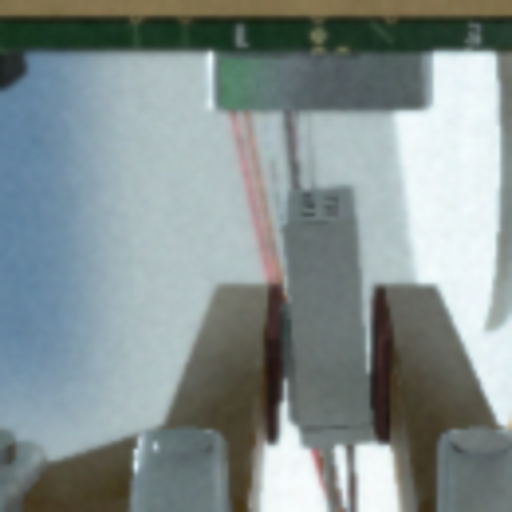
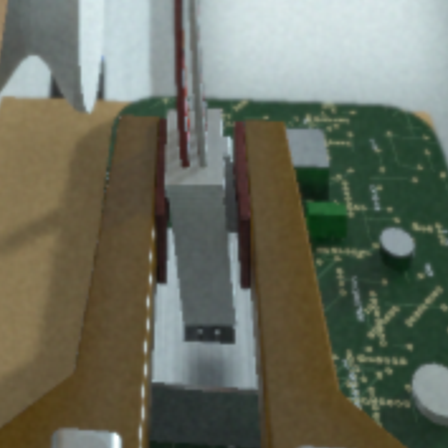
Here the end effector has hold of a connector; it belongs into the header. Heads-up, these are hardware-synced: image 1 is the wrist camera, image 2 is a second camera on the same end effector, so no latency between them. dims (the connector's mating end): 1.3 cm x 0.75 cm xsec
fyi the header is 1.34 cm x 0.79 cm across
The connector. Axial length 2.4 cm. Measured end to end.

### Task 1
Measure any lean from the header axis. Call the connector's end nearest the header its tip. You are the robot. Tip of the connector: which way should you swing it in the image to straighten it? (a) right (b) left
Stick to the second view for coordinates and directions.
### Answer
b

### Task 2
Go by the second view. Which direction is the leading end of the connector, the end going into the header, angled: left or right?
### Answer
right

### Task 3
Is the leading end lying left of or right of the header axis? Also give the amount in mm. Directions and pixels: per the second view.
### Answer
0.2 mm right

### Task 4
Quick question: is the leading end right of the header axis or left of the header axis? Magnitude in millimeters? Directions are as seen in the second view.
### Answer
0.2 mm right

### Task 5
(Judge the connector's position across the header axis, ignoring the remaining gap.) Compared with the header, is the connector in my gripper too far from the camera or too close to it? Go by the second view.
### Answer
It's too close to the camera.

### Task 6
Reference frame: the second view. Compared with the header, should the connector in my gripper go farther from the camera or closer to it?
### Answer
It should go farther from the camera.

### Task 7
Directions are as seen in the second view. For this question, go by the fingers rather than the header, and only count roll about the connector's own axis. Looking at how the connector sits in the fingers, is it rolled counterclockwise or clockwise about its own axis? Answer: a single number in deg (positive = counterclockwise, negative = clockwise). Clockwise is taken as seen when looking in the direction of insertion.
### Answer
0

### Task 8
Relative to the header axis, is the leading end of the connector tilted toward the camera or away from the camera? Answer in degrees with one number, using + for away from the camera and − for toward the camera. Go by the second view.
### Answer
-1

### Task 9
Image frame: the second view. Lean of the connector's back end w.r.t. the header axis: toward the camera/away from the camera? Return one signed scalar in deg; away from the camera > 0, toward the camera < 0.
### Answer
+1

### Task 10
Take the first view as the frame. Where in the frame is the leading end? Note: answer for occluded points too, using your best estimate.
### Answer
[319, 203]

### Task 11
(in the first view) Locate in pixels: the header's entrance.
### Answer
[320, 89]

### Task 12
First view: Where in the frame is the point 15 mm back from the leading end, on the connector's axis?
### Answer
[330, 338]

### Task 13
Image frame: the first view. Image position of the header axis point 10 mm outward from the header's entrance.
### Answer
[320, 183]

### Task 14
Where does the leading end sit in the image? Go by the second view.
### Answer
[209, 285]

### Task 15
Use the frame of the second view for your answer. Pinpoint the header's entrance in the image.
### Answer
[208, 301]

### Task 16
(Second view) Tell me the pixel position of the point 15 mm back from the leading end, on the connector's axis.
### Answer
[200, 200]

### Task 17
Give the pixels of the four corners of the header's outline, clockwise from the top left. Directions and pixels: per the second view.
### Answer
[183, 262], [231, 265], [235, 344], [182, 341]

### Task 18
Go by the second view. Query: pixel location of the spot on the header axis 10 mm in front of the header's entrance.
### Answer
[207, 250]

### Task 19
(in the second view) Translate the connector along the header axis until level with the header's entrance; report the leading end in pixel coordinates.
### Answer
[209, 341]

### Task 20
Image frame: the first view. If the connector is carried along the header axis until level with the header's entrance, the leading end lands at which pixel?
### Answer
[319, 100]
